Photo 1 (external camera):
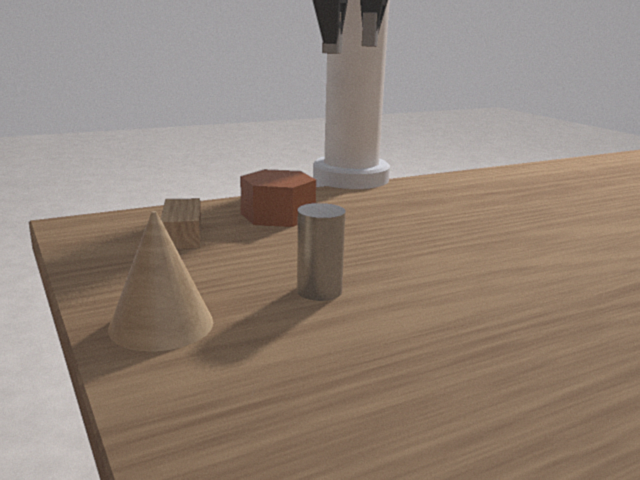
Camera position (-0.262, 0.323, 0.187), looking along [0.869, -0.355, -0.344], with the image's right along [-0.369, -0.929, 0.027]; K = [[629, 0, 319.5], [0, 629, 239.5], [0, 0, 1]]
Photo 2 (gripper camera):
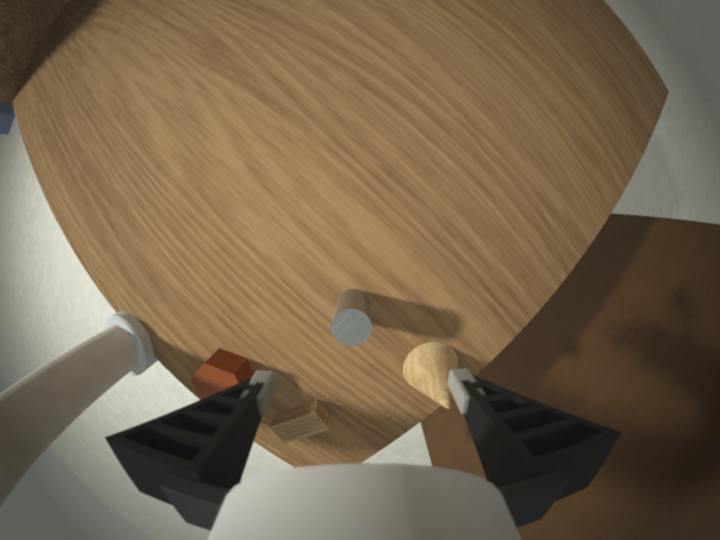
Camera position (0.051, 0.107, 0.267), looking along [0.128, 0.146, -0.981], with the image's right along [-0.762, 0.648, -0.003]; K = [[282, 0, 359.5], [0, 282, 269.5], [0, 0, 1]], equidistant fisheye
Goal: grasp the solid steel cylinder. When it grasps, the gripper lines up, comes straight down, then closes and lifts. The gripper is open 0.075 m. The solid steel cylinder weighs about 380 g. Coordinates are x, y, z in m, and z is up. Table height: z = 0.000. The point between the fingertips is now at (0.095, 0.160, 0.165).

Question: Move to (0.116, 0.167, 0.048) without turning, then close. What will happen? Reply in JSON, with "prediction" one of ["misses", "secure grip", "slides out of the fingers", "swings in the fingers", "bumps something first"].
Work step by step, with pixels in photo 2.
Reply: Open fingertips: (304, 322) and (393, 322)
Their height above the table: 0.048 m
Way in: clear.
The fingers overlap it by 0.012 m from their tips.
Width at the pads: 0.031 m
Once gripped, the pads press on it head-on.
Weight: about 380 g
Center of mass: (352, 314), 0.000 m horizontally from the middle of where it's gripped
The pads can hold that.
Answer: {"prediction": "secure grip"}

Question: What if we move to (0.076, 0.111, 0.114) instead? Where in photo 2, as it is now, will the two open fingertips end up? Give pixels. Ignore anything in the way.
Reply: (266, 251) and (399, 249)

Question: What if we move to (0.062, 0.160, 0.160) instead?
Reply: (333, 332) and (501, 325)
